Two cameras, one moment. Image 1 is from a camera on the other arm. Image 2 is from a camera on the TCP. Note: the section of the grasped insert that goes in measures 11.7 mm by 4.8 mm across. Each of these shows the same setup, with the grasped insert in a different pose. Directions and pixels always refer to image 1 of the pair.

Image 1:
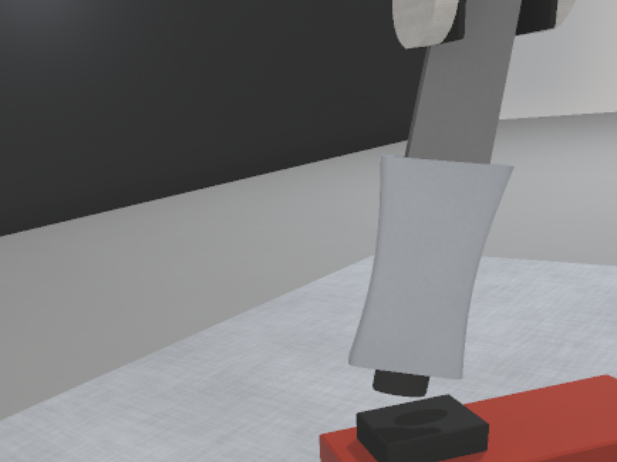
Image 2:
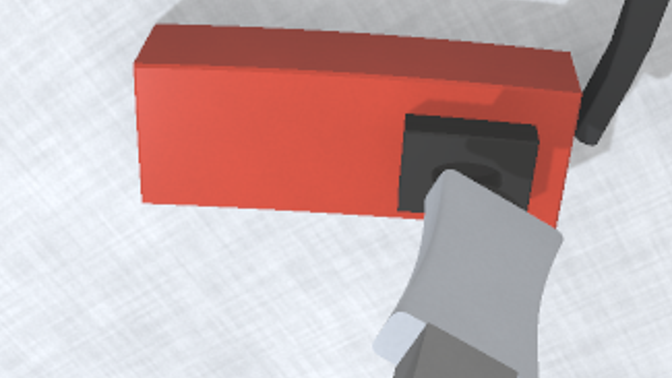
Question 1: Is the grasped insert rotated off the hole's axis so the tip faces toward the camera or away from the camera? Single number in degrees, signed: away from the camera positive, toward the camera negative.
-4

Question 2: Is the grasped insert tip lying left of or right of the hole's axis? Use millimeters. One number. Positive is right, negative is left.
-5

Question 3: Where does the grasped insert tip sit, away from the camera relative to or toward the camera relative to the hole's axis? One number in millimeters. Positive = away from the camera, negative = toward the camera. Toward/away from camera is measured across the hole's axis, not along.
-2

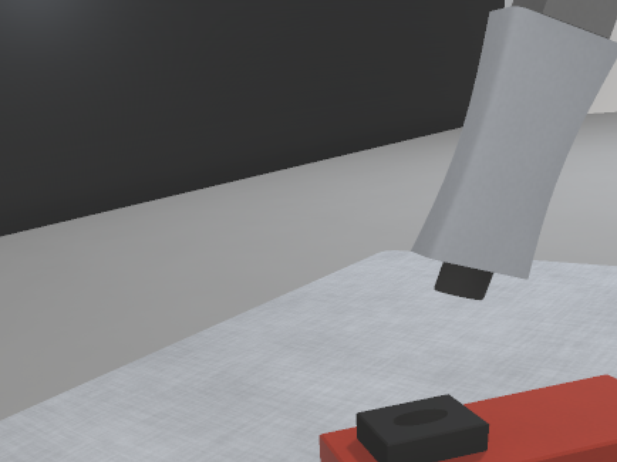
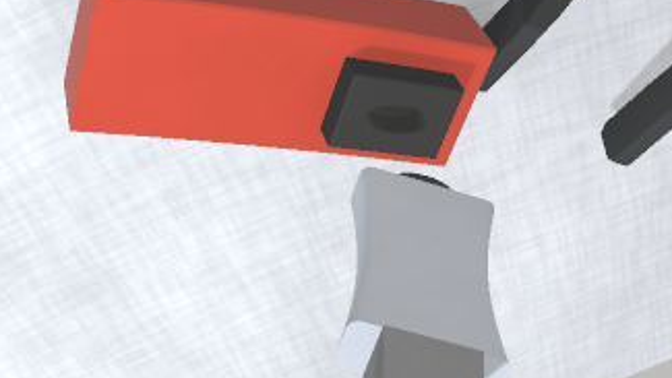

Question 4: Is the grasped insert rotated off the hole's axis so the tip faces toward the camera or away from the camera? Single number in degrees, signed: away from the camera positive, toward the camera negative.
-10

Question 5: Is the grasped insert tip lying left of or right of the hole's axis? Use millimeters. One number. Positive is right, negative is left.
7

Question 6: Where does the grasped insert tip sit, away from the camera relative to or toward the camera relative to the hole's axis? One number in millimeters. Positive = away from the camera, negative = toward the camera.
0

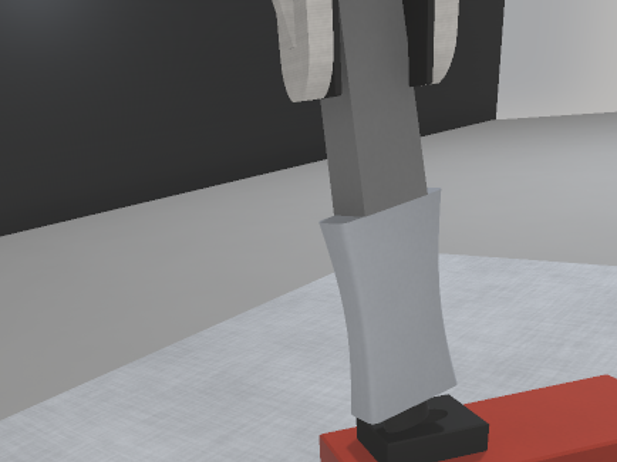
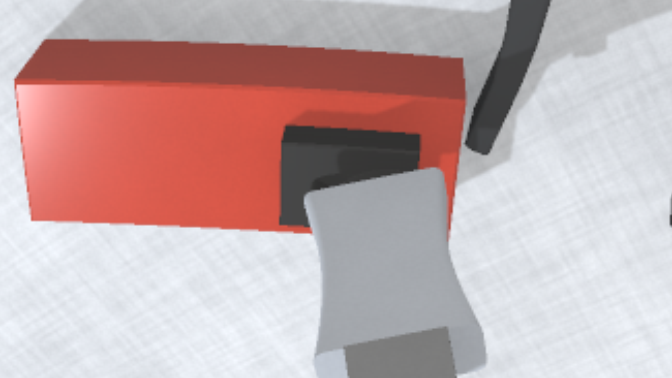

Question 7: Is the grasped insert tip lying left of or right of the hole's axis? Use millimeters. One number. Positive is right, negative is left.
-3

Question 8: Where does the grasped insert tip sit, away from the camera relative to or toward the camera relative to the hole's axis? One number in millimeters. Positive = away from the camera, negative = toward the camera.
-4
